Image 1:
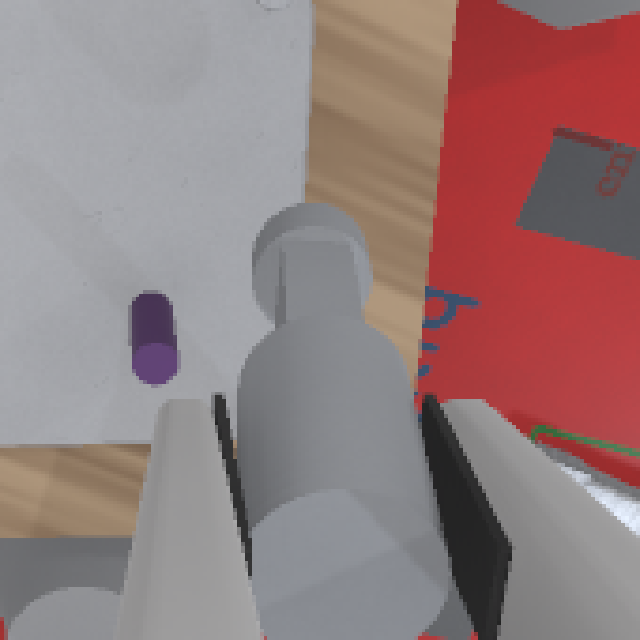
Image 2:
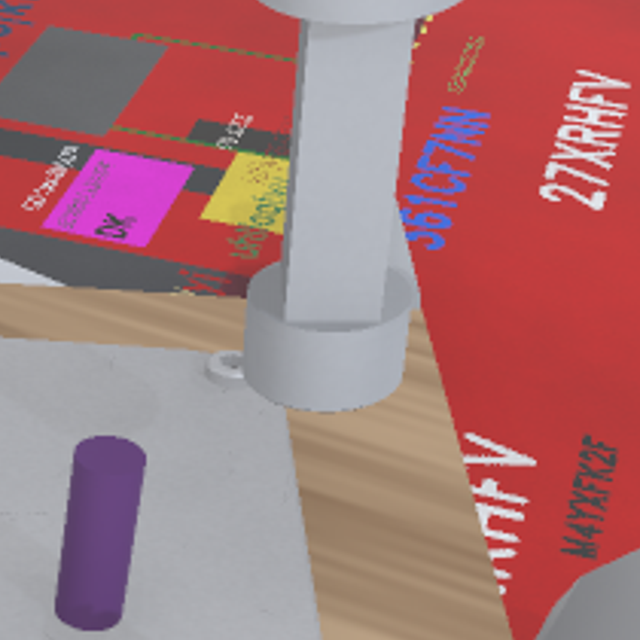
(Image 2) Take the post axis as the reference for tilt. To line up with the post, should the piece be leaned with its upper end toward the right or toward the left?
Its upper end should be leaned toward the right.
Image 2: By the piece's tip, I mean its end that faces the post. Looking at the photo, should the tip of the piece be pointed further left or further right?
It should be pointed further left.
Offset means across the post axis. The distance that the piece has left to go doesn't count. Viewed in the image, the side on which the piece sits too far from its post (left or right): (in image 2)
Right
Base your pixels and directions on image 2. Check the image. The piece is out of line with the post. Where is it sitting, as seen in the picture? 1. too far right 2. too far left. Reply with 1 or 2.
1
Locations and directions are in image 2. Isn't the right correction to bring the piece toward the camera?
Yes
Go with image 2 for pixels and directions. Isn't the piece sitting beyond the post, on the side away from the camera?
Yes
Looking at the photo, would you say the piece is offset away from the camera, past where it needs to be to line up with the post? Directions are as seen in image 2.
Yes
